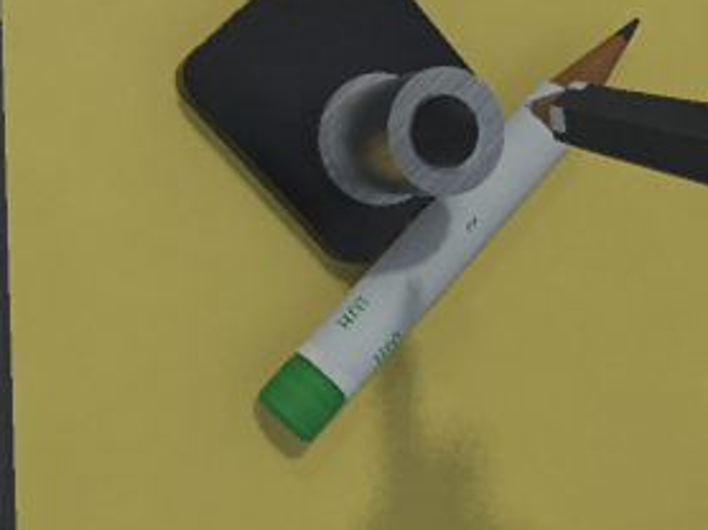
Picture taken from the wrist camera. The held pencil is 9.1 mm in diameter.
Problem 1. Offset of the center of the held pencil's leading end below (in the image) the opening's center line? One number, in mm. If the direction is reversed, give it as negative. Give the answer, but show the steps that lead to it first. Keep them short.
Leading end at (527, 104), opening at (447, 131)
Gap along the axis ≈ 27.5 mm
Pushed straight in, it lands at (443, 116)
Its miss has a component of 14.8 px up in the image
Scale that way ≈ 5.97 px/mm
Offset = 14.8 / 5.97 = 2.5 mm
So: -2.5

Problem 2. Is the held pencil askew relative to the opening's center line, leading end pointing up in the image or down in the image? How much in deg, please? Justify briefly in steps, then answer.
Leading end at (527, 104)
30 mm back along its center line: (640, 130)
If it were straight, that would be at (660, 85)
The difference has a component of 42.0 px down in the image
At about 8.67 px/mm, that's 42.0 / 8.67 = 4.8 mm
Its rear end leans asin(4.8 / 30) = 9° that way, so its leading end points up in the image
So: Up, 9°

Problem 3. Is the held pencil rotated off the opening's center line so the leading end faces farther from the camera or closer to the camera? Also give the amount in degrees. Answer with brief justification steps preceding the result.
Leading end at (527, 104)
30 mm back along its center line: (640, 130)
If it were straight, that would be at (660, 85)
The difference has a component of 21.3 px closer to the camera
At about 7.16 px/mm, that's 21.3 / 7.16 = 3.0 mm
Its rear end leans asin(3.0 / 30) = 6° that way, so its leading end points farther from the camera
So: Farther, 6°

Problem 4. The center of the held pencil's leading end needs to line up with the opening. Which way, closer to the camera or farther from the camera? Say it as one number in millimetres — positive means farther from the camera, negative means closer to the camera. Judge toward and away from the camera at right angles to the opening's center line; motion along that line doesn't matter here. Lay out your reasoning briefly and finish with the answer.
Leading end at (527, 104), opening at (447, 131)
Gap along the axis ≈ 27.5 mm
Pushed straight in, it lands at (443, 116)
Its miss has a component of 2.1 px closer to the camera
Scale that way ≈ 5.36 px/mm
Offset = 2.1 / 5.36 = 0.4 mm
So: 0.4
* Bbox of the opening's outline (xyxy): [413, 94, 480, 168]
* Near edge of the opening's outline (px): (413, 135)
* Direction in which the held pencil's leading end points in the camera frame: [-0.30, -0.18, 0.94]
